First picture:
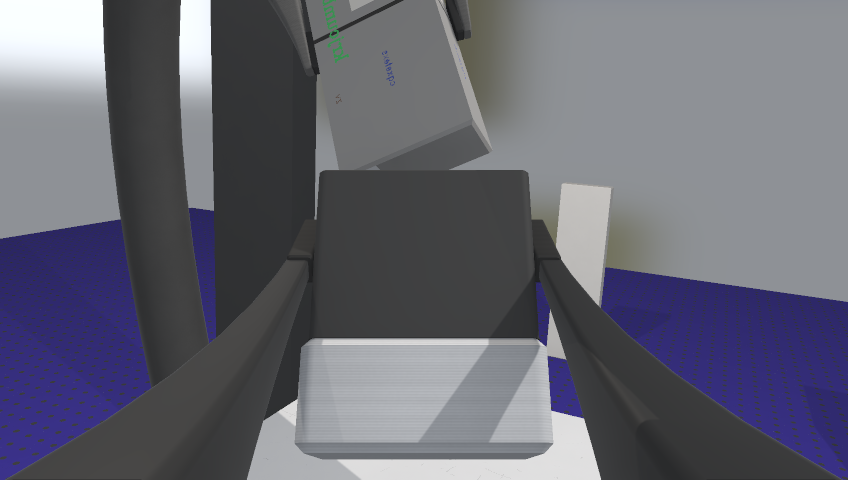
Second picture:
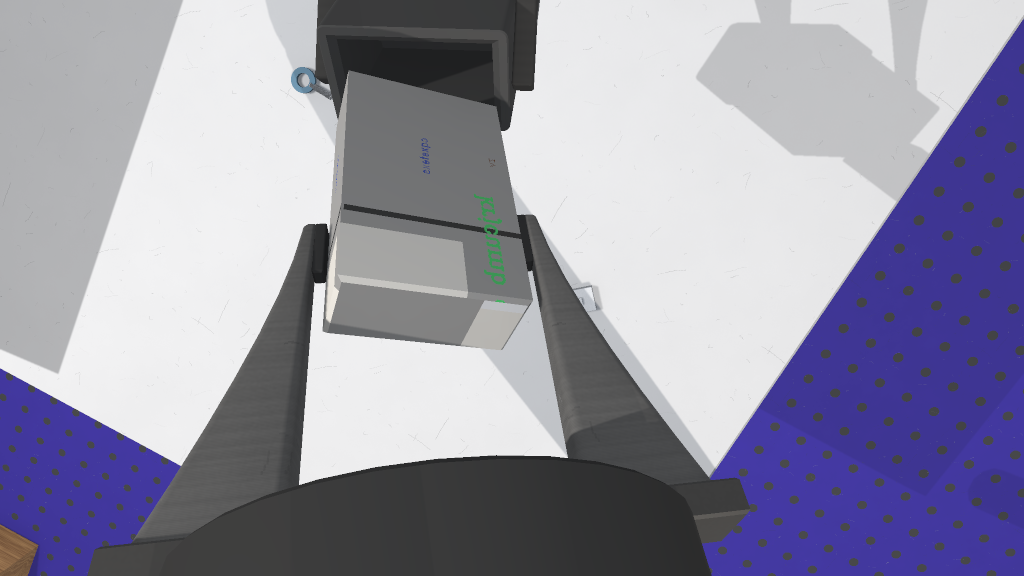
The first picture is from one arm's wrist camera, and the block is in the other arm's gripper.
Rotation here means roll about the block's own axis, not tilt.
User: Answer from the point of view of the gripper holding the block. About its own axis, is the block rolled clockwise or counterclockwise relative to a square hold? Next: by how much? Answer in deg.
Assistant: 17 degrees clockwise

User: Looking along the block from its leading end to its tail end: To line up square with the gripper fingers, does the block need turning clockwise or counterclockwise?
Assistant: Clockwise
